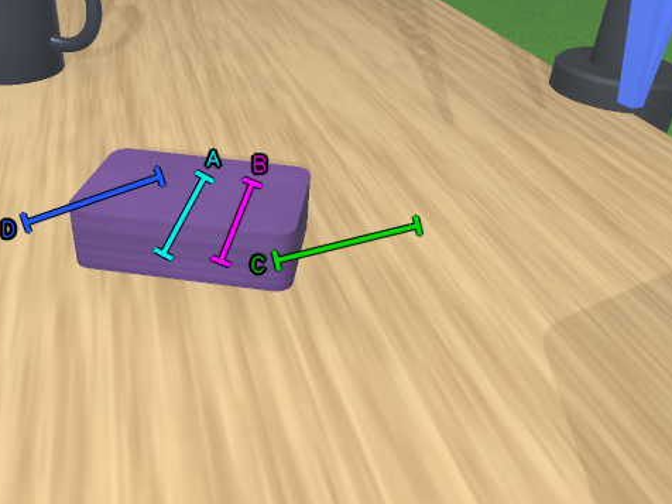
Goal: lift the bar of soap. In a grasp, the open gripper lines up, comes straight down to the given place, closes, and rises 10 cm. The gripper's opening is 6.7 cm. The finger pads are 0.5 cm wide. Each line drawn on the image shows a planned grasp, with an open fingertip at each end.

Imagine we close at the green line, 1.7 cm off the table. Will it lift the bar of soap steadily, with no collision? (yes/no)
no
